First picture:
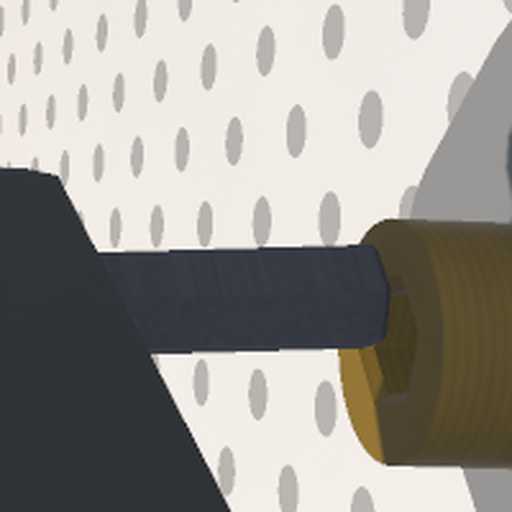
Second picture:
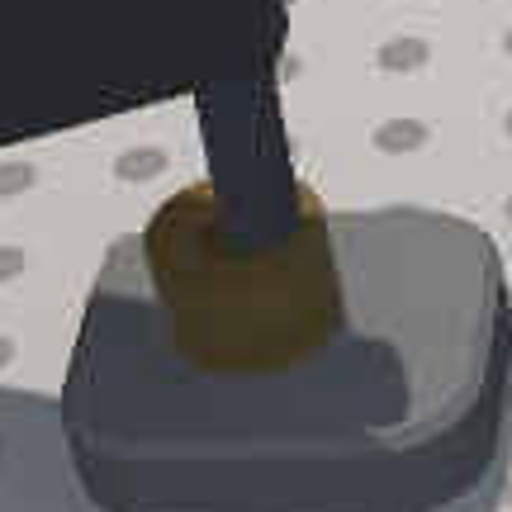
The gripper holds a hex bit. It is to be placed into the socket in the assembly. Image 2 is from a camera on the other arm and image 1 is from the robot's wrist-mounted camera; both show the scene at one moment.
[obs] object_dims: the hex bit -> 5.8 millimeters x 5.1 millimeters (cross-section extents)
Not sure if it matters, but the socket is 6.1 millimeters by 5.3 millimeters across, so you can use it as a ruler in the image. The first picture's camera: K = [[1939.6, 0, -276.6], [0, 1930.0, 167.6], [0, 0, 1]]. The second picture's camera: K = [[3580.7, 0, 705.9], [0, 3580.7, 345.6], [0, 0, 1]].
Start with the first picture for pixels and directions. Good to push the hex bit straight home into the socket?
No. Swing the hex bit's tail end 4 degrees toward the top of the picture and 4 degrees to the near side, pivoting on its tip. Shift the hex bit 2.3 mm toward the bottom of the picture and 0.8 mm to the near side. Then push it straight in.
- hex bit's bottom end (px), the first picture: [374, 296]
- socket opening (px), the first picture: [387, 341]
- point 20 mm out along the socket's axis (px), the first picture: [2, 329]
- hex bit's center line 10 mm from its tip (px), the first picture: [181, 302]
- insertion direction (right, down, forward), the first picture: [1.00, 0.04, 0.08]
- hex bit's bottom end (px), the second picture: [263, 231]
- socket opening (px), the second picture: [234, 228]
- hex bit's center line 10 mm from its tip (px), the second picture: [238, 109]
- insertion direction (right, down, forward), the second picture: [0.10, 0.73, 0.67]
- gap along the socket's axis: 0.4 mm
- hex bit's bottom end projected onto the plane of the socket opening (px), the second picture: [264, 235]
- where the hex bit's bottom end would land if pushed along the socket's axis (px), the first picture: [381, 296]
